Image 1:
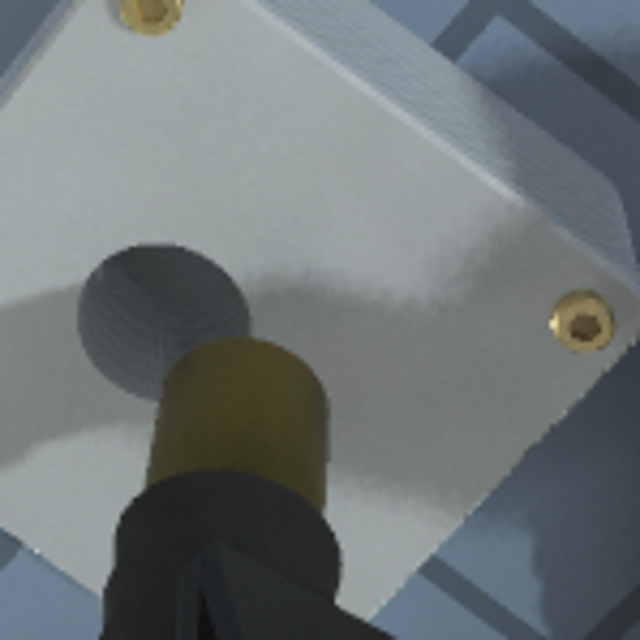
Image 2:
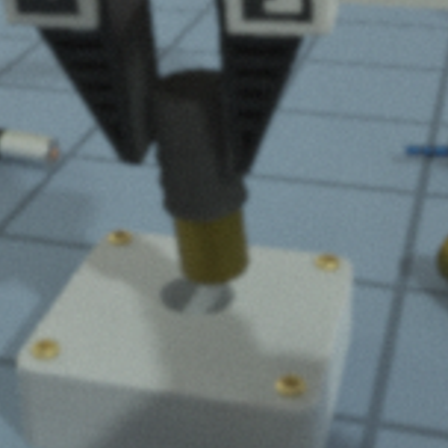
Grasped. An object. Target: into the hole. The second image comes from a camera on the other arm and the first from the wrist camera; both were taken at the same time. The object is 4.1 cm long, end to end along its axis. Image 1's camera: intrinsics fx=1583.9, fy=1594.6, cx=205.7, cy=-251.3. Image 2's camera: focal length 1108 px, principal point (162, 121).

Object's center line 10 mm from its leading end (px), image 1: (234, 494)
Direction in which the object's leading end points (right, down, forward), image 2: [0.14, 0.89, 0.42]
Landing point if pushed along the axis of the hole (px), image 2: (215, 314)
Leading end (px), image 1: (245, 401)
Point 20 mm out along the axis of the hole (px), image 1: (126, 467)
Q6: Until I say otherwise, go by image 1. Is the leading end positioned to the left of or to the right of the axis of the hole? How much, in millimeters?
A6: Right, 9 mm
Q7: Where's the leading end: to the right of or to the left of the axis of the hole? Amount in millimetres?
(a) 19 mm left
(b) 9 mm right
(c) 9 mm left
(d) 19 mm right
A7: b
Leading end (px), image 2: (215, 266)
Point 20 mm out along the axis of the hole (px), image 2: (196, 211)
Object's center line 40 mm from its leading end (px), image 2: (189, 89)
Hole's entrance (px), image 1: (163, 324)
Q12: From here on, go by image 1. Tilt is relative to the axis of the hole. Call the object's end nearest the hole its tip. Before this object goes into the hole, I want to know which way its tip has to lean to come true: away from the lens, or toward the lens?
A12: Away from the lens
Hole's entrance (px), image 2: (197, 294)
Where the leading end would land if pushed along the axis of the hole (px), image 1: (257, 324)
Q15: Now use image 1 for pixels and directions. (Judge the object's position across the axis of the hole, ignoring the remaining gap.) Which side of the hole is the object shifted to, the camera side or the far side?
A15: The camera side, 2 mm.
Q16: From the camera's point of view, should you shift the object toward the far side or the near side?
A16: The far side
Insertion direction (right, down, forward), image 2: [0.02, 0.93, 0.37]
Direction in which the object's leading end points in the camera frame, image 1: [0.11, -0.36, 0.93]
